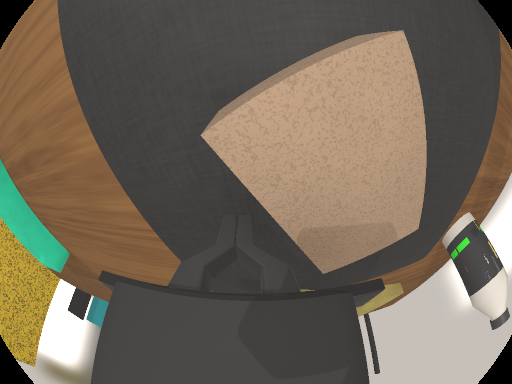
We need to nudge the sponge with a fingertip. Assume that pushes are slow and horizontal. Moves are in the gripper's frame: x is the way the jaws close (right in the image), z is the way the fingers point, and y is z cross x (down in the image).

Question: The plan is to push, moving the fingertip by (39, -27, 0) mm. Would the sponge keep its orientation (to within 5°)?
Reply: Yes

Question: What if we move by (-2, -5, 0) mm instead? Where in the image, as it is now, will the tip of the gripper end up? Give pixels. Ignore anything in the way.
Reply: (234, 217)

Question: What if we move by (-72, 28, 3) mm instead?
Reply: (150, 241)
